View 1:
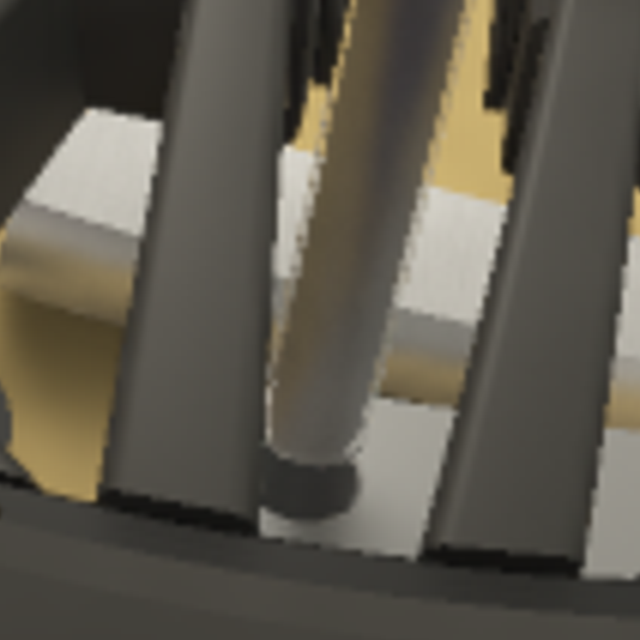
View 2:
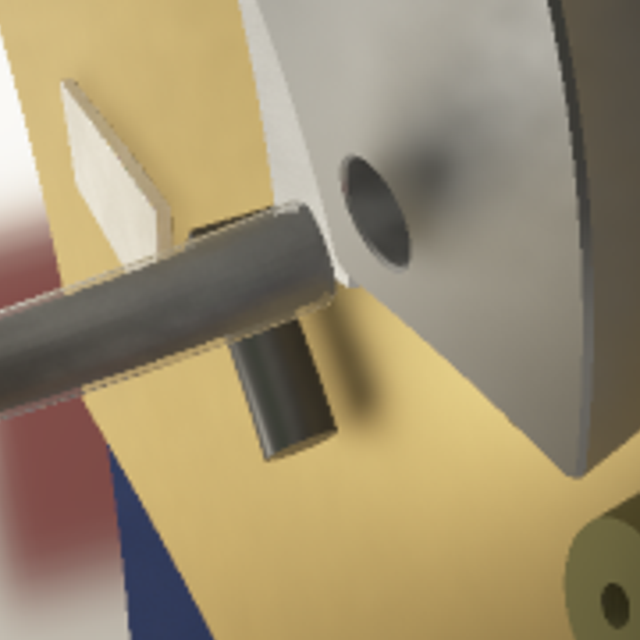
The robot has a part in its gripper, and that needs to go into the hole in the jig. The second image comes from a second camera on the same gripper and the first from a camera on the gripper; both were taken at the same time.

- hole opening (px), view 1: (302, 474)
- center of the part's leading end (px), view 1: (310, 435)
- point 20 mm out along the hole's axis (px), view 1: (321, 367)
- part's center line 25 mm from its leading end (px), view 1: (351, 261)
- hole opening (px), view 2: (374, 214)
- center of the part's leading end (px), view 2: (317, 249)
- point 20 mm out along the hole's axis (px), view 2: (229, 297)
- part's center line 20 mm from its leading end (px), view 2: (153, 312)
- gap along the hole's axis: 8.5 mm
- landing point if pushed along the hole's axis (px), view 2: (376, 214)
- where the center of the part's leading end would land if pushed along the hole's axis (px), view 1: (302, 478)
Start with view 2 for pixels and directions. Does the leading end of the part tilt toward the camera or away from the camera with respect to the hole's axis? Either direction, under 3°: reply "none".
toward
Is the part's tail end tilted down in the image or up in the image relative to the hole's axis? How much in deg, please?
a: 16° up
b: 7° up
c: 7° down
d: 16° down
b
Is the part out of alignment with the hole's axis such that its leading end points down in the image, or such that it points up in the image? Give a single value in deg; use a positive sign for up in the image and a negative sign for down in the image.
-7
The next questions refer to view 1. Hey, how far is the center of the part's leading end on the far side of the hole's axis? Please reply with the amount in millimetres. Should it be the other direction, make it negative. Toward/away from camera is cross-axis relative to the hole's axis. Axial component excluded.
-0.5
